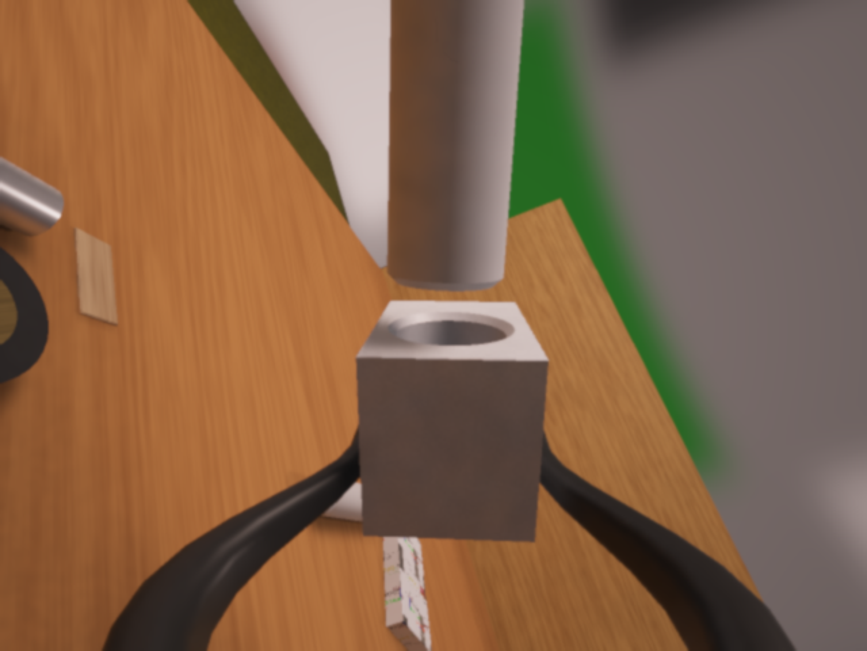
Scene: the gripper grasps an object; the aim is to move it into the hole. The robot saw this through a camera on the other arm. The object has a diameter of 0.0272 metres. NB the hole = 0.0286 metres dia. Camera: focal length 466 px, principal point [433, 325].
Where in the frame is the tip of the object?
[444, 282]
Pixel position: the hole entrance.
[451, 326]
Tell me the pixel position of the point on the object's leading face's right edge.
[493, 284]
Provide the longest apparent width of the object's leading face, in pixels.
98
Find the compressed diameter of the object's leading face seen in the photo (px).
16
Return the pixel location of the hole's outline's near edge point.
[451, 343]
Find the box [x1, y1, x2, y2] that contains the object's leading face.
[395, 275, 493, 291]
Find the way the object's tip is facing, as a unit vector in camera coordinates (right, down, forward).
[-0.04, 0.97, 0.25]
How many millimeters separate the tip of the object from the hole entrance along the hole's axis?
12.8 mm
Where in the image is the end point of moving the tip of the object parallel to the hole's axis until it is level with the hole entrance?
[443, 334]
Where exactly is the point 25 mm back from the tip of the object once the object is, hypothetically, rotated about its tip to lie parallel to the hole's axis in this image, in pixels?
[446, 171]
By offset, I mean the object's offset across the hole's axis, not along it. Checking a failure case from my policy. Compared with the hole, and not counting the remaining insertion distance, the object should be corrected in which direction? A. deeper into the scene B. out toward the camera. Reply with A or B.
A
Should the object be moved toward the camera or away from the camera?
away from the camera
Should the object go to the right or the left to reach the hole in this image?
The right
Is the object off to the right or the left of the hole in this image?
The left
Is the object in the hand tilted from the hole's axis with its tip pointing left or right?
left
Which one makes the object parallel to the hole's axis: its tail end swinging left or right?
left
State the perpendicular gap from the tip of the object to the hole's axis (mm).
7.3
